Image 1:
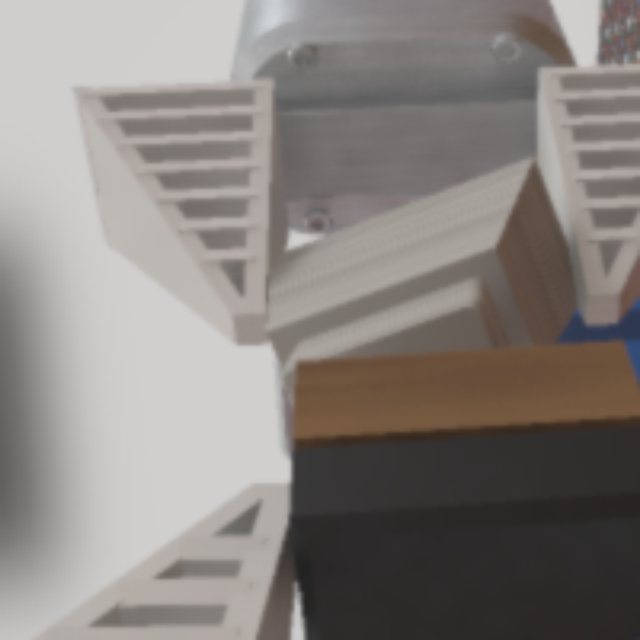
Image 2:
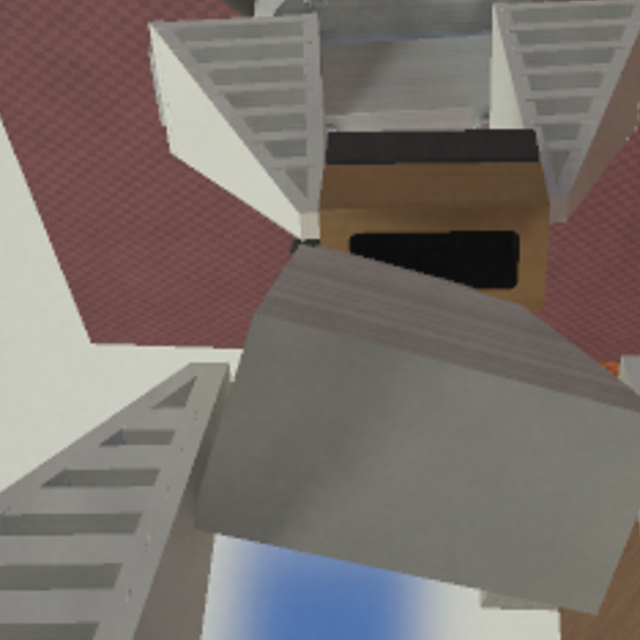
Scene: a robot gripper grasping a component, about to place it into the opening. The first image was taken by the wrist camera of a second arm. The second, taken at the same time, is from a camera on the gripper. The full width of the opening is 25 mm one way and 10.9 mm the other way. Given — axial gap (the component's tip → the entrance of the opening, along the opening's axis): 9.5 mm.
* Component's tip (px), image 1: [393, 379]
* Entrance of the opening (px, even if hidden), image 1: [463, 423]
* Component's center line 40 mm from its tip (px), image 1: [424, 287]
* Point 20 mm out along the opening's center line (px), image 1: [448, 318]
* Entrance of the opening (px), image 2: [434, 261]
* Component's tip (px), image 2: [385, 299]
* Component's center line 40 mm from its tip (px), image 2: [425, 436]
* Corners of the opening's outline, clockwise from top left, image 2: [348, 233], [520, 230], [517, 289], [352, 292]
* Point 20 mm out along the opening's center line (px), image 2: [437, 353]
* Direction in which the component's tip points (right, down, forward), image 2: [-0.13, -0.25, 0.96]
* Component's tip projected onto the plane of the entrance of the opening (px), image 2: [386, 258]
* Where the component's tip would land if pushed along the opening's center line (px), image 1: [396, 433]
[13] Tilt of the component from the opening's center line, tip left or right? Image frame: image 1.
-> Left
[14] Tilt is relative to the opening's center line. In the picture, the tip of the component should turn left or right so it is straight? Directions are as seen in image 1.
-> right
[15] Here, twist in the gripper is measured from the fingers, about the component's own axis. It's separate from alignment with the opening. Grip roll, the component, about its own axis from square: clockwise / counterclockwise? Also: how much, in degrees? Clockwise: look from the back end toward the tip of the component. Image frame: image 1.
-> Clockwise, 19.4 deg
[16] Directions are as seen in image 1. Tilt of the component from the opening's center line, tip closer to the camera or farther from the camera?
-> Closer
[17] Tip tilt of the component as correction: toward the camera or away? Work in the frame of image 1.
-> As correction, the tip should be tilted 18.4° away from the camera.
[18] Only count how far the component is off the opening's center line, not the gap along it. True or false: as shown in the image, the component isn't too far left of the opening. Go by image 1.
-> False
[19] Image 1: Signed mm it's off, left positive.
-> 7.1 mm
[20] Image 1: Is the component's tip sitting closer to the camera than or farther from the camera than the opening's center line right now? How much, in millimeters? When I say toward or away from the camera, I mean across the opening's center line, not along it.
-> Farther, 0.4 mm
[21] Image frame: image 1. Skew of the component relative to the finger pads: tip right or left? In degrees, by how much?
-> Left, 7.7 deg
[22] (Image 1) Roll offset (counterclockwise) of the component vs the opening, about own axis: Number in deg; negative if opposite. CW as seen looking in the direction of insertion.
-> -20.6
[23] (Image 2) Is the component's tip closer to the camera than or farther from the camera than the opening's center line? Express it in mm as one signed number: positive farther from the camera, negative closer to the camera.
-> -0.6
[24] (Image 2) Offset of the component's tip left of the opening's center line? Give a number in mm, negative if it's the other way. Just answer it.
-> 7.1
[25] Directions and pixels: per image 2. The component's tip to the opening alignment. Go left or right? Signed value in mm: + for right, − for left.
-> 7.1
